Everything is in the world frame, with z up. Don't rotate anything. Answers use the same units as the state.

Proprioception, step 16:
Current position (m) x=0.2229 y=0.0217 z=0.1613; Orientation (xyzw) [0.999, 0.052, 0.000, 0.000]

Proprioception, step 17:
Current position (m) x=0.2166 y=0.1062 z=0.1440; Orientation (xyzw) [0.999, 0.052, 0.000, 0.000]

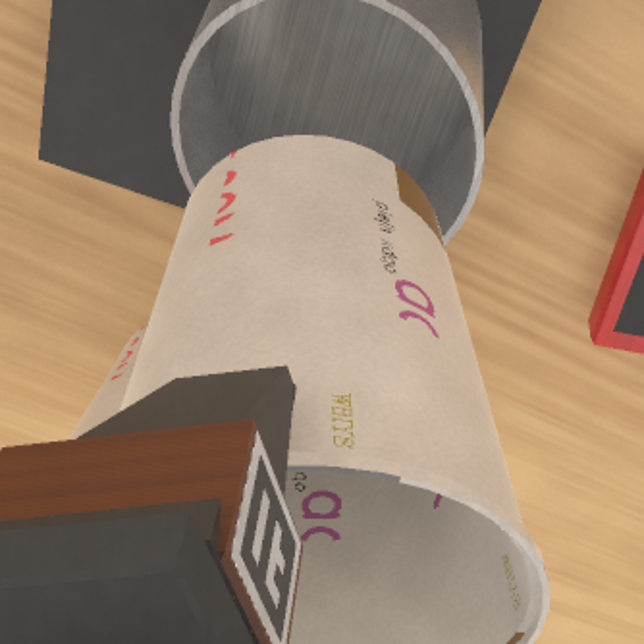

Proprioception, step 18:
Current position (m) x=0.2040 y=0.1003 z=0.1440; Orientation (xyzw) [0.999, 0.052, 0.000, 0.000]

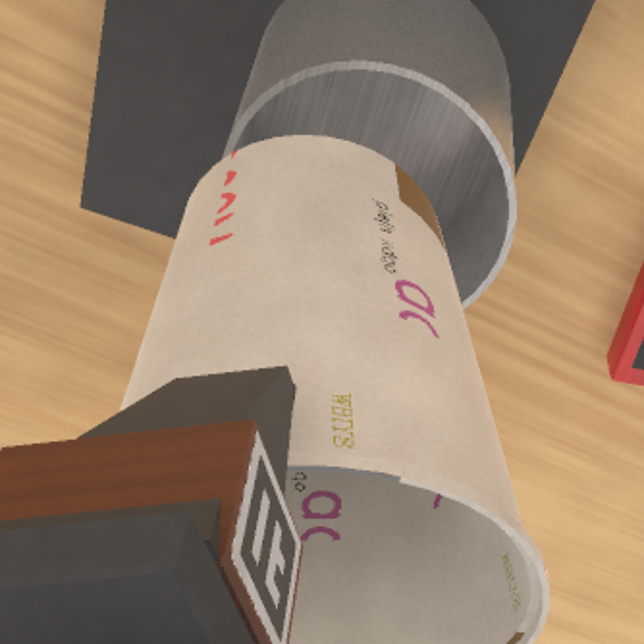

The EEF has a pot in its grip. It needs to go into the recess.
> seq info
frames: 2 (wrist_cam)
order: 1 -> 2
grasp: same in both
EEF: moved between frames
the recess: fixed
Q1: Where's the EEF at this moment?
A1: x=0.2040 y=0.1003 z=0.1440
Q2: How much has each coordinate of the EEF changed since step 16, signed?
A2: x=-0.0189 y=0.0786 z=-0.0173
